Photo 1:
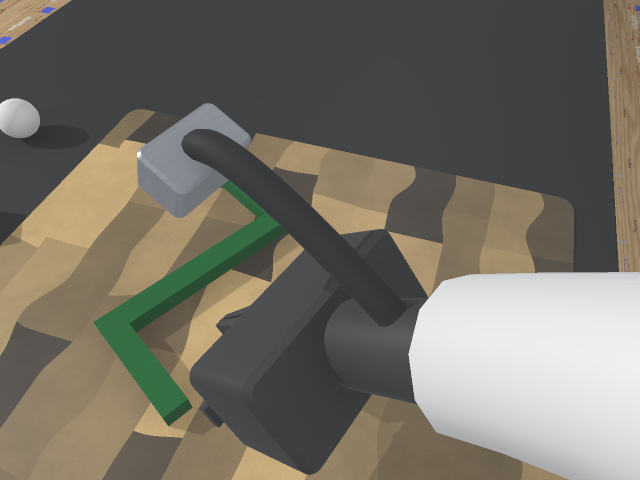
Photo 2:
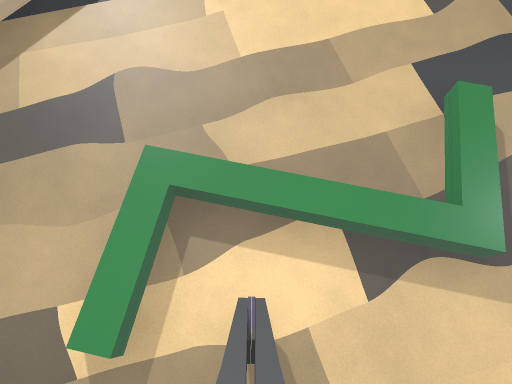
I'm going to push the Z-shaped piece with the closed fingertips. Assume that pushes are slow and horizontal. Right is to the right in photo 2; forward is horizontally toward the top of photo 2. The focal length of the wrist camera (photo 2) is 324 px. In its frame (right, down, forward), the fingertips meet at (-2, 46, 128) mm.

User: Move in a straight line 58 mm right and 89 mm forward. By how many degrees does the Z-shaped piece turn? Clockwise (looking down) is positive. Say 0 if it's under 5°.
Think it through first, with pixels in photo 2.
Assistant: The push goes from (251, 308) to (368, 118).
In photo 2, it goes mostly up.
The center of mass is at (312, 200).
The push's line passes through the center of mass.
Pushing up, through the center of mass, slides it with almost no turn.
Answer: 0
